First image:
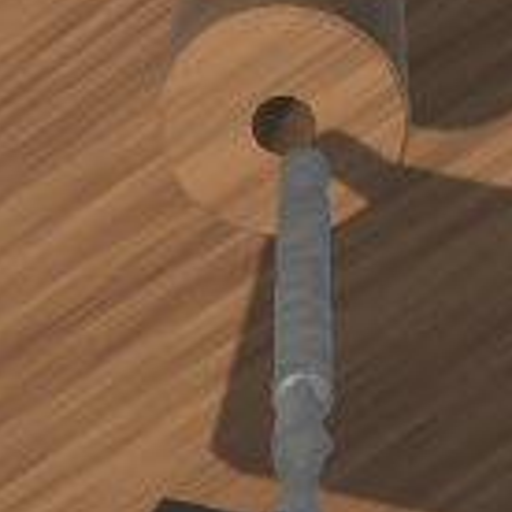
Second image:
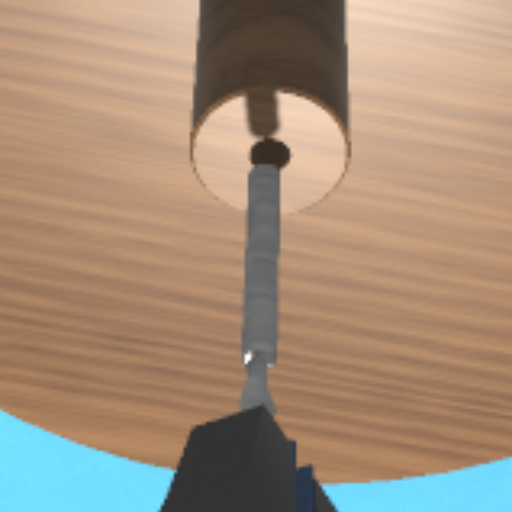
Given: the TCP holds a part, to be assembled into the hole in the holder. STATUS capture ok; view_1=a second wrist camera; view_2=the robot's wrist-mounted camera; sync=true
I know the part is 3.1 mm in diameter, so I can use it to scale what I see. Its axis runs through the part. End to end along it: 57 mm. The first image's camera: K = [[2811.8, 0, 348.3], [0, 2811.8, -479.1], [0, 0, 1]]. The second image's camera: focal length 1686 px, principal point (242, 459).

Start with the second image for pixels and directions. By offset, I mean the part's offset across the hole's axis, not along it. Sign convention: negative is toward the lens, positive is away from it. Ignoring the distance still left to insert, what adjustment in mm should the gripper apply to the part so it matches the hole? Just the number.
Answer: 1.3
